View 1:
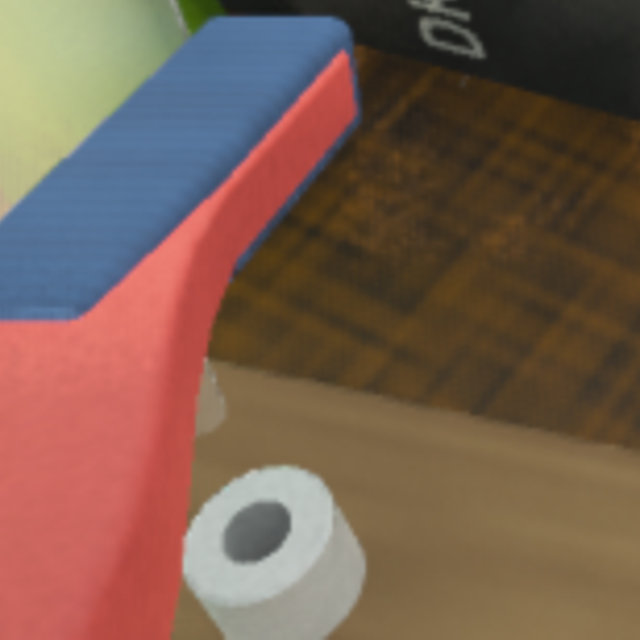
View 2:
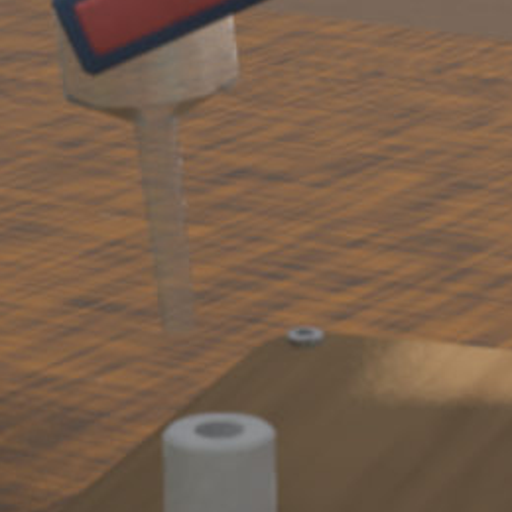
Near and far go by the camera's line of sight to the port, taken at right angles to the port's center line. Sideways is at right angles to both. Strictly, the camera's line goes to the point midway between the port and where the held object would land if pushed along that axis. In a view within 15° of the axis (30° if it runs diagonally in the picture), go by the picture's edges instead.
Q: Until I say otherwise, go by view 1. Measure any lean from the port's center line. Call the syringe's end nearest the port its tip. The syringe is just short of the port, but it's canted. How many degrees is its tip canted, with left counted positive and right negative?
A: +4°

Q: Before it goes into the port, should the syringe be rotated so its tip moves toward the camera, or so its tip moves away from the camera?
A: It should be rotated so its tip moves away from the camera.

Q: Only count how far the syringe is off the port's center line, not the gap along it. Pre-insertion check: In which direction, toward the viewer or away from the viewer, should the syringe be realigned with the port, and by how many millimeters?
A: Toward the viewer, 4 mm

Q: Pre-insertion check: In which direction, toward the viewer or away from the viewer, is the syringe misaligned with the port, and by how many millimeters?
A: Away from the viewer, 4 mm
